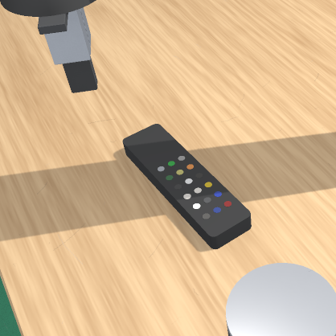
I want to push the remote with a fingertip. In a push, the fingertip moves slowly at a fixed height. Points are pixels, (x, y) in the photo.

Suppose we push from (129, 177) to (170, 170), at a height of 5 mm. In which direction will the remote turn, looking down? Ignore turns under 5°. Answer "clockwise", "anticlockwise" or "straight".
clockwise
